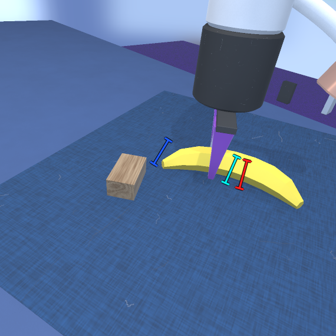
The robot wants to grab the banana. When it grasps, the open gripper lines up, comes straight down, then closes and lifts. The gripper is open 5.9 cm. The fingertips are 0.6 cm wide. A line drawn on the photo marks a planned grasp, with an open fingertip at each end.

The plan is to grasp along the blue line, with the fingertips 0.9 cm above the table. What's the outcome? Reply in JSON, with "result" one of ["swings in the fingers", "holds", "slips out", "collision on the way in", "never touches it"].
{"result": "never touches it"}
